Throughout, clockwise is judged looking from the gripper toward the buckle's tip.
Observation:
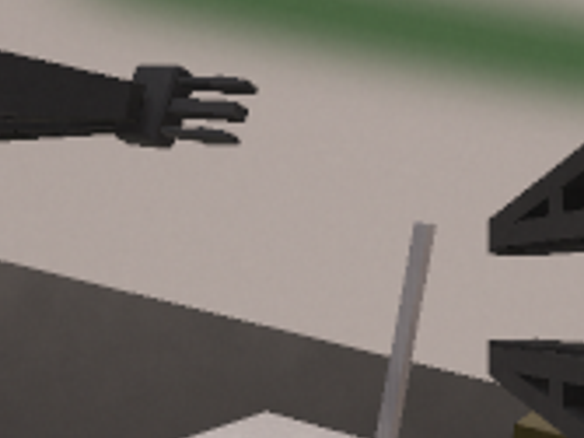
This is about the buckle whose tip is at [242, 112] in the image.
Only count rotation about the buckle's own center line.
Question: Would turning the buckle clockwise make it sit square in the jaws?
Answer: Yes
